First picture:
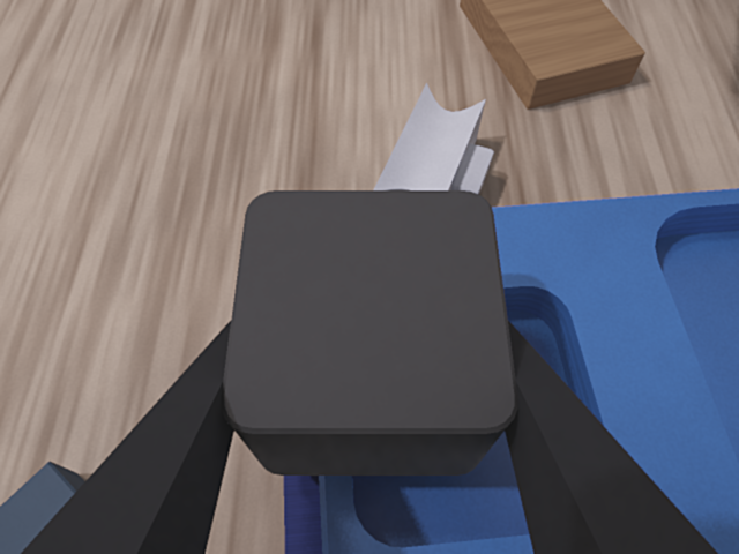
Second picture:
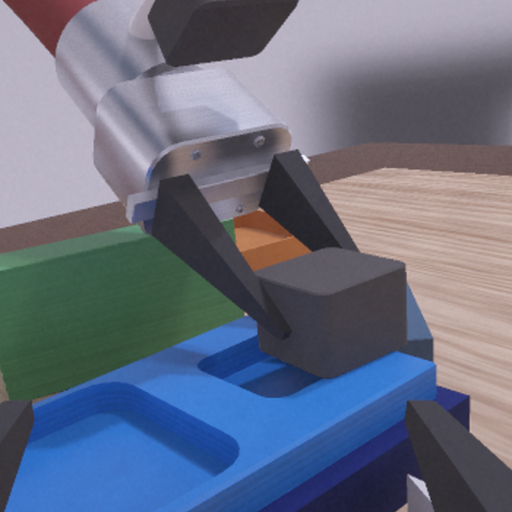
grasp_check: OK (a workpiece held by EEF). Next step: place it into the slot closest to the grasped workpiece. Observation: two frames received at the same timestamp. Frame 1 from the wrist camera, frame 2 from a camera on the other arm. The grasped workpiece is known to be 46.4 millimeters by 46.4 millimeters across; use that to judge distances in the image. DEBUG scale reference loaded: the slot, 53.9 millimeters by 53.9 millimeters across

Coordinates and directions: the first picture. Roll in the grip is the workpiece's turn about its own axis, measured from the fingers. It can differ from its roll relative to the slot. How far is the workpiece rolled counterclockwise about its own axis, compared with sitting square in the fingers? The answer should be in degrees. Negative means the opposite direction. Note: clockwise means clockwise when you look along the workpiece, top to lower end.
0
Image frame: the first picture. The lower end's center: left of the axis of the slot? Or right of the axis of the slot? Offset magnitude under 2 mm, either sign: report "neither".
left
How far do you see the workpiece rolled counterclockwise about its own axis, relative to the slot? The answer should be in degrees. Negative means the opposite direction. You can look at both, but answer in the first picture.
-5
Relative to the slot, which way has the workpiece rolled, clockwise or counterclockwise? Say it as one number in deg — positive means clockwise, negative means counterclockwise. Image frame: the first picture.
5
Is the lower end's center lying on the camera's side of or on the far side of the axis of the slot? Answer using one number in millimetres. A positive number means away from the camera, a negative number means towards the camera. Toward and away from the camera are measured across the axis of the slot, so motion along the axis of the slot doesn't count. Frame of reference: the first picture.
1.9
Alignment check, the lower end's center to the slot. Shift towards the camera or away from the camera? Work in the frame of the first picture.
towards
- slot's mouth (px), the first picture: [471, 401]
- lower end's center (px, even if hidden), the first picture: [369, 367]
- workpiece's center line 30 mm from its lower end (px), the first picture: [369, 307]
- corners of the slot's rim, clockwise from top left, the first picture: [338, 301], [561, 282], [632, 523], [357, 552]
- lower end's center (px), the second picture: [331, 346]
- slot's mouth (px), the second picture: [278, 358]
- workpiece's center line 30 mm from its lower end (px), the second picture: [327, 278]
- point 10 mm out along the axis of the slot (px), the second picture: [276, 336]
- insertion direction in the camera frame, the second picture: [0.13, 0.91, 0.39]
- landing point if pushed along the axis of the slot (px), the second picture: [331, 347]
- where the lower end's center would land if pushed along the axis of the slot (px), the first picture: [369, 367]
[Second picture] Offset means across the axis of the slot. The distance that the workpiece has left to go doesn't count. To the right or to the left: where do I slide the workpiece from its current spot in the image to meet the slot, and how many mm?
To the left, 22.0 mm
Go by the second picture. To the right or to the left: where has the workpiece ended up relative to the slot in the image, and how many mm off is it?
To the right, 22.0 mm
